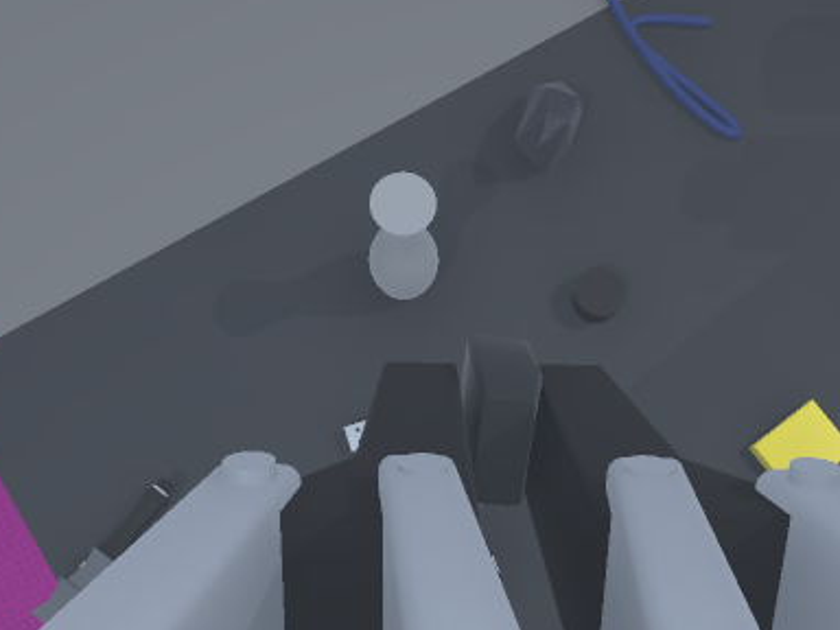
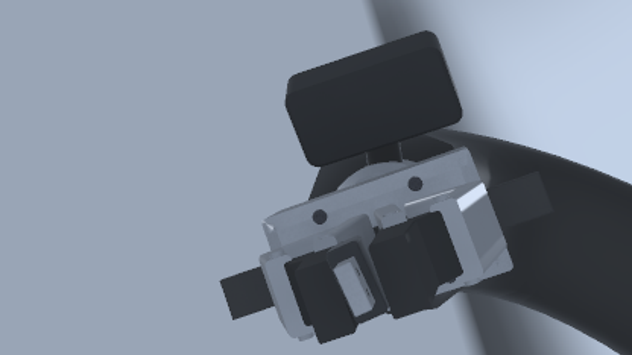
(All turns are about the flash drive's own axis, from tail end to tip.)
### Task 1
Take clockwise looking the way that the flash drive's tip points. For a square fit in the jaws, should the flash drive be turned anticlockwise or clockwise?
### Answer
Anticlockwise
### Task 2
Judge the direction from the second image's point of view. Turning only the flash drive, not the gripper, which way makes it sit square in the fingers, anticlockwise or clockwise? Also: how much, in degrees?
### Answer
5.5° clockwise
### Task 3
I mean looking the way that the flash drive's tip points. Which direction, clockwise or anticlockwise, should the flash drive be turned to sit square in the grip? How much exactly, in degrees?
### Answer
5.5° anticlockwise
